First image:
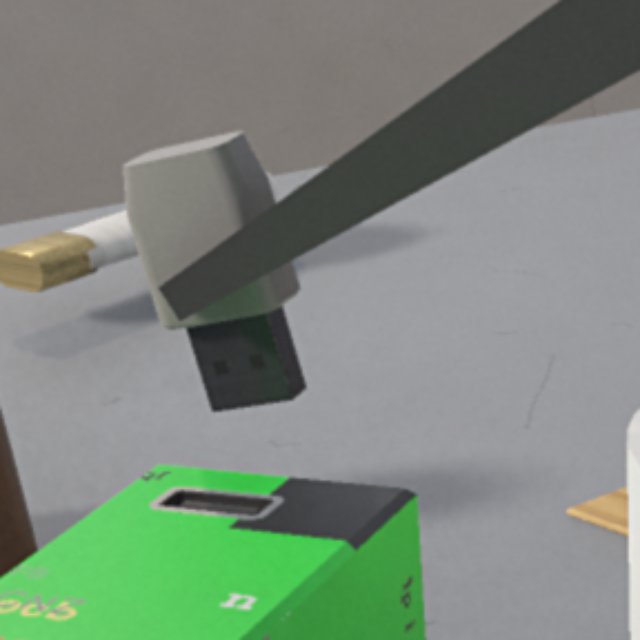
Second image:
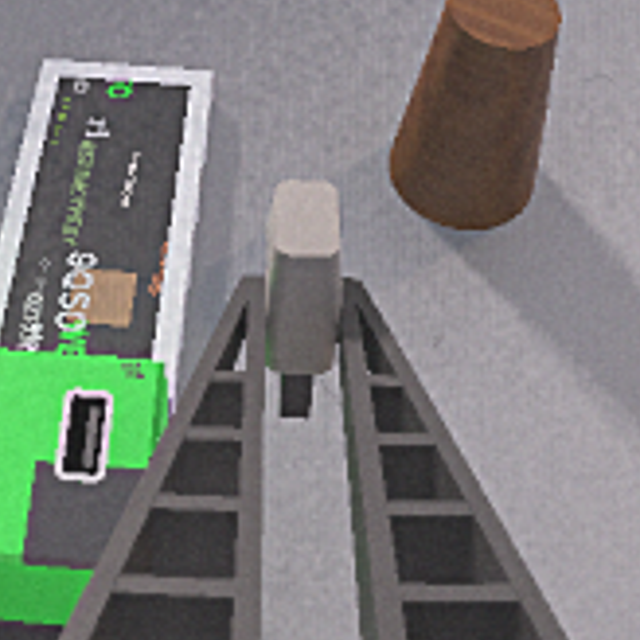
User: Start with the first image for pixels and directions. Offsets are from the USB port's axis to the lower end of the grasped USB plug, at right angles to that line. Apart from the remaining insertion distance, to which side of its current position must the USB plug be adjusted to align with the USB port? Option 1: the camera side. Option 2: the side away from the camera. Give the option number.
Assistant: 1
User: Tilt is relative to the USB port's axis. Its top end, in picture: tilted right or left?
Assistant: left
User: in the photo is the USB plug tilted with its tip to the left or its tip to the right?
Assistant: right
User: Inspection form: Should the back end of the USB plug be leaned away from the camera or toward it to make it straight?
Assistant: The back end should be leaned 5° toward the camera.
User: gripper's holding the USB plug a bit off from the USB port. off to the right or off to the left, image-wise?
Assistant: to the right
